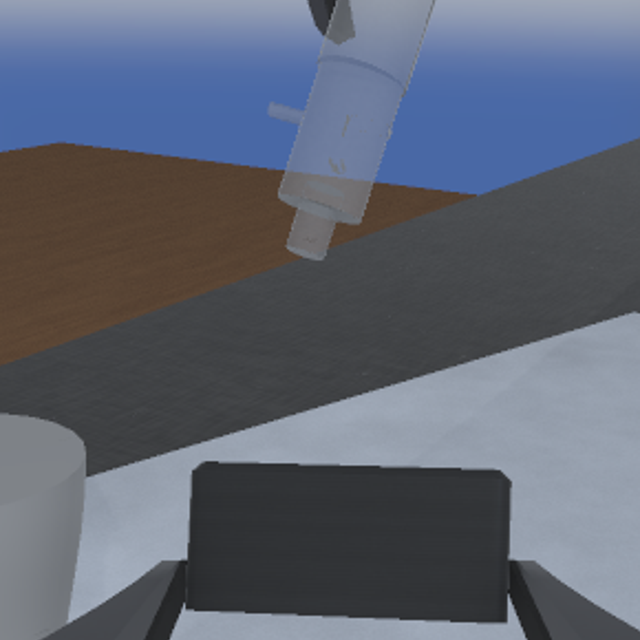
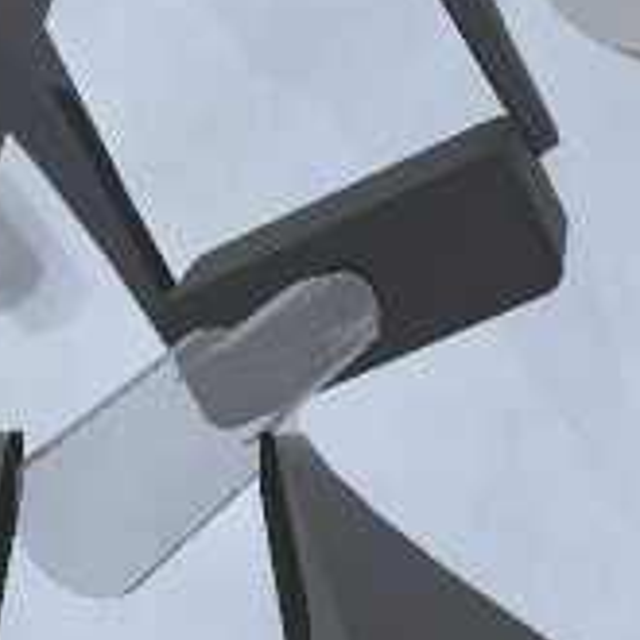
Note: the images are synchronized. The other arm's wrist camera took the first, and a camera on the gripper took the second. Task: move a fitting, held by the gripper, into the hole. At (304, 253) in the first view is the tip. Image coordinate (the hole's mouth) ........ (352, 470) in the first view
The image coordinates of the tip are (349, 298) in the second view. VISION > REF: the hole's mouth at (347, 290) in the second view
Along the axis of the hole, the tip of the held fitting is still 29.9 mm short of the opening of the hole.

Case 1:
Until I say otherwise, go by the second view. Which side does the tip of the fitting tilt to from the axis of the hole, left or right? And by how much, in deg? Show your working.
Tip at (349, 298)
50 mm back along its center line: (85, 519)
If it were straight, that would be at (263, 499)
The difference has a component of 157.3 px left
At about 13.36 px/mm, that's 157.3 / 13.36 = 11.8 mm
Its tail end leans asin(11.8 / 50) = 14° that way, so its tip points right
Answer: 14° right

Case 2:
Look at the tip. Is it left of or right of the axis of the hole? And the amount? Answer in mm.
0.6 mm right

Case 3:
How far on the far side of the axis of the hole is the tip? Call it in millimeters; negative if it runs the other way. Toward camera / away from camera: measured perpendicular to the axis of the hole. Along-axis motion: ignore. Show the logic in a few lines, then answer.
The second view: tip at (349, 298), hole at (347, 290)
The first view: tip at (304, 253), hole at (352, 470)
Let g be the gap along the axis, d the offset away from the second view's camera, and s the offset to the right in the second view
s ≈ 0.6 mm
In the second view it looks 0.6 mm out along the axis: 0.32 g + 0.95 d = 0.6
In the first view it looks 30.3 mm out along the axis: 0.99 g - 0.06 d - 0.09 s = 30.3
Solving: g = 30.1 mm, d = -9.5 mm
Answer: -9.5

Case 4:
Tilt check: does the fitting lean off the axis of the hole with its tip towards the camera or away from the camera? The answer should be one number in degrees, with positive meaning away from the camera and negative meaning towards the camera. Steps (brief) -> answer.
Tip at (349, 298)
50 mm back along its center line: (85, 519)
If it were straight, that would be at (263, 499)
The difference has a component of 101.6 px away from the camera
At about 11.93 px/mm, that's 101.6 / 11.93 = 8.5 mm
Its tail end leans asin(8.5 / 50) = 10° that way, so its tip points towards the camera
Answer: -10

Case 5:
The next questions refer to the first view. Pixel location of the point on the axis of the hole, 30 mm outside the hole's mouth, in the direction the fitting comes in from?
(360, 265)

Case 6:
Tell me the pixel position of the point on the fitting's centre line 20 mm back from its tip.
(348, 117)

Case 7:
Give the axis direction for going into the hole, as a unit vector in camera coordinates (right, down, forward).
[-0.04, 1.00, -0.06]

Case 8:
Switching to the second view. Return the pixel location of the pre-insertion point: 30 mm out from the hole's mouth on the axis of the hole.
(308, 378)

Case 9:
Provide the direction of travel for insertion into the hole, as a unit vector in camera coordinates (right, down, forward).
[0.24, -0.34, 0.91]

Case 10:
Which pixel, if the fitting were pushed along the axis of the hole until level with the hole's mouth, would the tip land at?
(384, 218)

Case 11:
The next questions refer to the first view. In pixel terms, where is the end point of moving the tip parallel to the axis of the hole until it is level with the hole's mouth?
(295, 464)

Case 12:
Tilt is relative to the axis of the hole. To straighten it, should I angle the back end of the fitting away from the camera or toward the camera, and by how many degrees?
Away from the camera, 6 degrees

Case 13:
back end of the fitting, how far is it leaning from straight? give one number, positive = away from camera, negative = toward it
-6°
